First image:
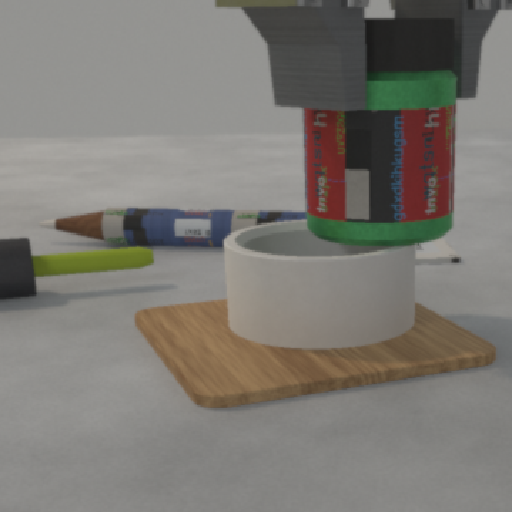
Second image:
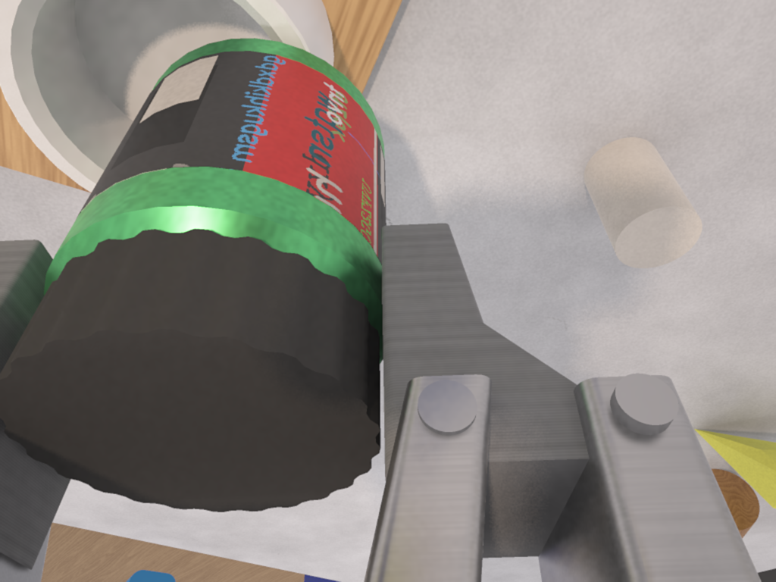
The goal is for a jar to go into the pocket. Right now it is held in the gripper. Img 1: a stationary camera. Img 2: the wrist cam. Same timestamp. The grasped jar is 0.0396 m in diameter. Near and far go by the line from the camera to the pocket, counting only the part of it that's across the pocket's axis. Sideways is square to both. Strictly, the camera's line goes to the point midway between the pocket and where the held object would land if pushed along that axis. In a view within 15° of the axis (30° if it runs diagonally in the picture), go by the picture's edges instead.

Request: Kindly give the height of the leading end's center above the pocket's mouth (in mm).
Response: 0.1
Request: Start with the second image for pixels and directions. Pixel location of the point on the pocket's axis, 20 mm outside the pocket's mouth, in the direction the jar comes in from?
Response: (129, 183)
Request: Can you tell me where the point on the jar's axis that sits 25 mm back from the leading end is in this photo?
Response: (245, 249)
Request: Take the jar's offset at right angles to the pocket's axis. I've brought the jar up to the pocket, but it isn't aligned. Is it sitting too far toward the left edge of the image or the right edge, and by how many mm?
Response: The right edge, 17.0 mm
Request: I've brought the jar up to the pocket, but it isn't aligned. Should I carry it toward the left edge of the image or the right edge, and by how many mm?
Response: The left edge, 17.0 mm
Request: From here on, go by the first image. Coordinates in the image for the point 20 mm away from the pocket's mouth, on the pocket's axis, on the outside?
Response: (318, 161)
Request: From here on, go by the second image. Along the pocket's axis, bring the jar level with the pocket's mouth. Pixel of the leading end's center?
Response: (269, 150)
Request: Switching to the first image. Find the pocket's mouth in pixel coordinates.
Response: (320, 237)
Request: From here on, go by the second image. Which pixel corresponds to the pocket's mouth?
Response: (168, 109)
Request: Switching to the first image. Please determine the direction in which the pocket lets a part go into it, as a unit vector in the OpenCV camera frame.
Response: [0.00, 0.93, 0.36]
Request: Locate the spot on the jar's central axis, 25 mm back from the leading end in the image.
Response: (379, 138)
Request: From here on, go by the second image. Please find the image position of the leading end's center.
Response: (269, 150)
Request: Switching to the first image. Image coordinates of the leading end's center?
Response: (379, 232)
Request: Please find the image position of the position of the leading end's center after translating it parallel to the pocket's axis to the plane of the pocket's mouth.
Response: (379, 232)
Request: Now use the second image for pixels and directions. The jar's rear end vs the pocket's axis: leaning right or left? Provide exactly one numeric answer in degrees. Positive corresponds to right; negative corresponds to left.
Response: 0.0
